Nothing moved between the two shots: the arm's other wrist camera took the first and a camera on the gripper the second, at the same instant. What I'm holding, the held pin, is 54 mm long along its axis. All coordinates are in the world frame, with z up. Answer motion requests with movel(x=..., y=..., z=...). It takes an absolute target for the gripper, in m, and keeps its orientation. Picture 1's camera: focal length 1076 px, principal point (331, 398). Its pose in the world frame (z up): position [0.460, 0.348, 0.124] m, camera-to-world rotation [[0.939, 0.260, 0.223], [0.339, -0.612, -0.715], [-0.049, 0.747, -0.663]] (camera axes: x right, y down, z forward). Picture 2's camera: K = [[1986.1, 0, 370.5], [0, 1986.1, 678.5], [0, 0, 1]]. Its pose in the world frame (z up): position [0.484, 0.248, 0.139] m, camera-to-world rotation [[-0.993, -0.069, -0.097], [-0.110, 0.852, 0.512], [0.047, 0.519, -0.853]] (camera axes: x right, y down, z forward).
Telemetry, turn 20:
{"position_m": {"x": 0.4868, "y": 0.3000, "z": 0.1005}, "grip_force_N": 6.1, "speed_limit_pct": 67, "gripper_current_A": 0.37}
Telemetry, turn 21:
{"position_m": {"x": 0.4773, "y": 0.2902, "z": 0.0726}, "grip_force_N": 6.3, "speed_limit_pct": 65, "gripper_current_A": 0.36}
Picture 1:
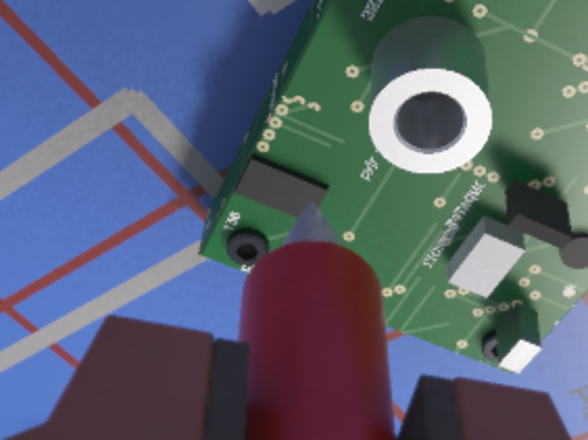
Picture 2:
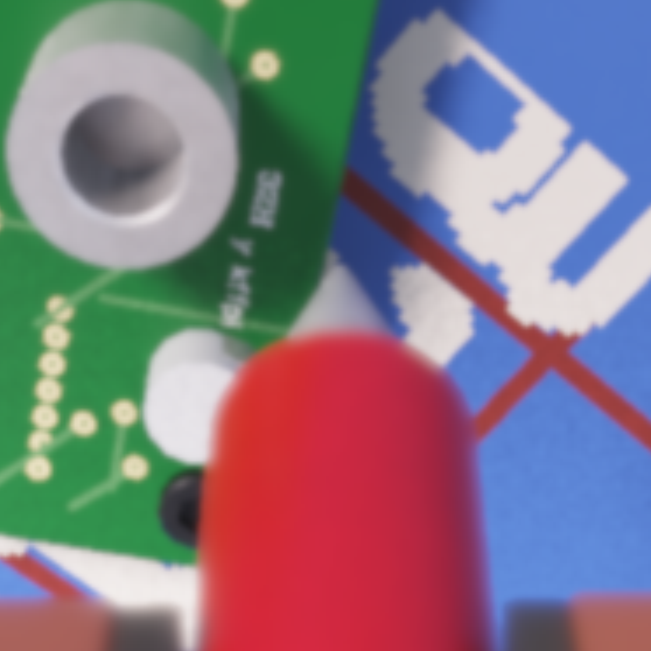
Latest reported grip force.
6.3 N
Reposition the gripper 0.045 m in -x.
movel(x=0.4323, y=0.2902, z=0.0726)
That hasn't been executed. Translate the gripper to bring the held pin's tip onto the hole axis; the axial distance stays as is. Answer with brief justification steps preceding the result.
Now at {"x": 0.4773, "y": 0.2902, "z": 0.0726}
Move by {"x": 0.0124, "y": 0.0010, "z": 0.0000}
x: 0.4773 + 0.0124 = 0.4897
y: 0.2902 + 0.0010 = 0.2912
z: 0.0726 + 0.0000 = 0.0726
=> movel(x=0.4897, y=0.2912, z=0.0726)
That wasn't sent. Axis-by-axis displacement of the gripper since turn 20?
{"x": -0.0095, "y": -0.0098, "z": -0.0279}
